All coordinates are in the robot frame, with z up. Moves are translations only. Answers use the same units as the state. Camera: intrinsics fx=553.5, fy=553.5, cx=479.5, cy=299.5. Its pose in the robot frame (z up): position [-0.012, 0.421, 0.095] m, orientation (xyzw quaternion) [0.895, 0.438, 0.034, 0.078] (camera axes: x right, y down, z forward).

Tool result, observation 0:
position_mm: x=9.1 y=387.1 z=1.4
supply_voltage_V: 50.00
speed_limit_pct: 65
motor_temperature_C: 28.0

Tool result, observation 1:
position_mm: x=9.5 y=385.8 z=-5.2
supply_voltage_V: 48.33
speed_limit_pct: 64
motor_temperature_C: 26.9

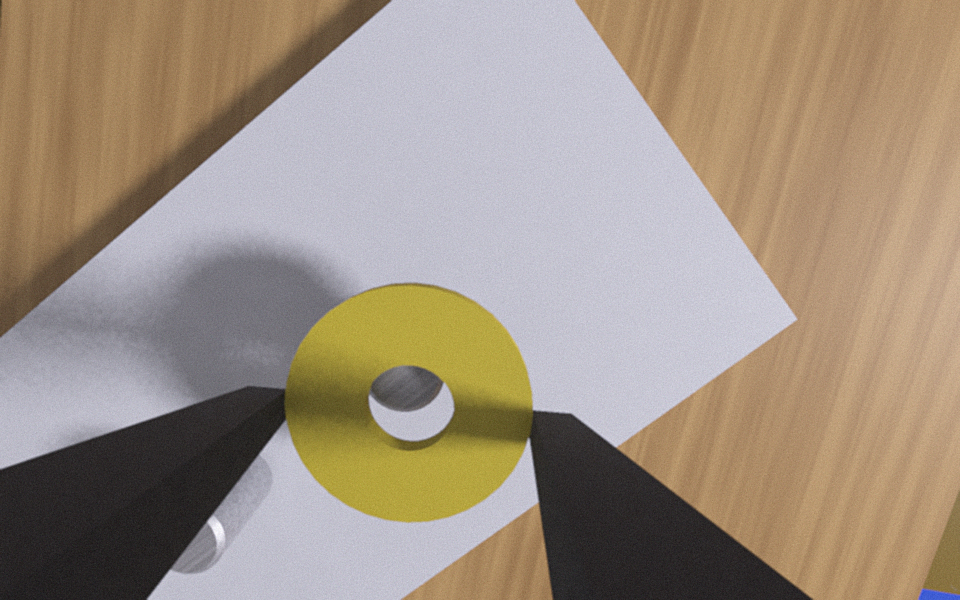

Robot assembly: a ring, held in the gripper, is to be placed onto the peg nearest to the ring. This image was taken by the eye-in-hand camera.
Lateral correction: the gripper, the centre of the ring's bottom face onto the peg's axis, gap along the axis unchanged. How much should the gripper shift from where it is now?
x=-5.1 y=1.8 z=0.0

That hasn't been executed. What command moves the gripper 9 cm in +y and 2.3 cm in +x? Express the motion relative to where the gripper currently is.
x=23.0 y=90.0 z=0.0

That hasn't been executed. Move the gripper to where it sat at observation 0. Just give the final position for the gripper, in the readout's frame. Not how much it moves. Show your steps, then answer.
Now at x=9.5 y=385.8 z=-5.2
Move by x=-0.4 y=1.3 z=6.6
x: 9.5 - 0.4 = 9.1
y: 385.8 + 1.3 = 387.1
z: -5.2 + 6.6 = 1.4
Final answer: x=9.1 y=387.1 z=1.4
